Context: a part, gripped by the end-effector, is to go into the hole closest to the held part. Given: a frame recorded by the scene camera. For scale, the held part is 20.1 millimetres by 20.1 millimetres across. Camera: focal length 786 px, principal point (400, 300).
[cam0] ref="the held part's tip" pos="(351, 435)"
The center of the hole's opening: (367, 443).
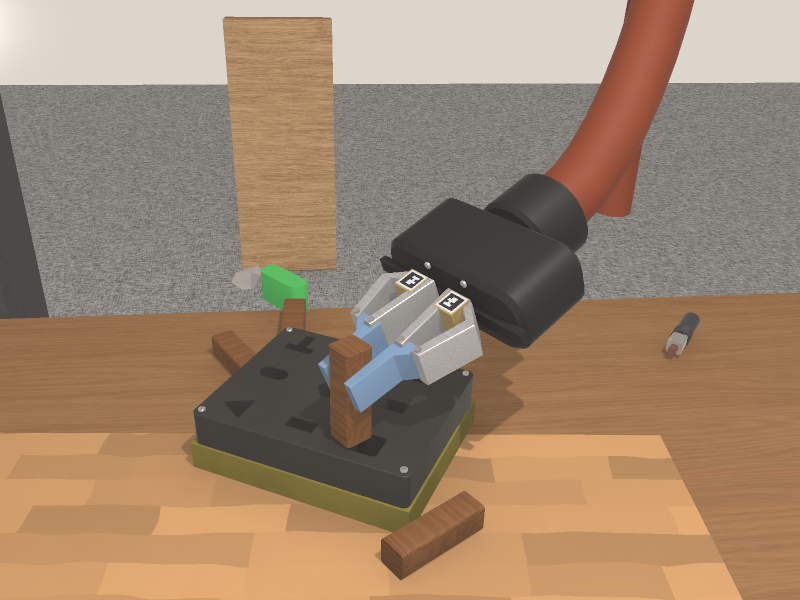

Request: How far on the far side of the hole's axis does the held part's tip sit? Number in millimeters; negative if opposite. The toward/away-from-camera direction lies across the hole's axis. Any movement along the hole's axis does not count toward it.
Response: 5.6
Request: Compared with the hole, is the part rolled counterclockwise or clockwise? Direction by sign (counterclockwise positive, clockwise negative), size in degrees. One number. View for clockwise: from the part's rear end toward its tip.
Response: -26
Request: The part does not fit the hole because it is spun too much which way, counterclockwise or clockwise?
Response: clockwise
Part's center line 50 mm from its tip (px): (350, 370)
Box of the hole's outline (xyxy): [346, 430, 388, 457]
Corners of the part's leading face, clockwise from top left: (329, 433), (353, 421), (373, 436), (348, 449)
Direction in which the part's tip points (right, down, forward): [-0.02, 0.88, 0.47]
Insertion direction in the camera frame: [-0.02, 0.88, 0.47]
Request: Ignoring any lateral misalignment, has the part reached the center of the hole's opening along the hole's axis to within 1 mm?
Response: No
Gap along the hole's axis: 3.0 mm
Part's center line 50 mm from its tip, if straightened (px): (350, 370)
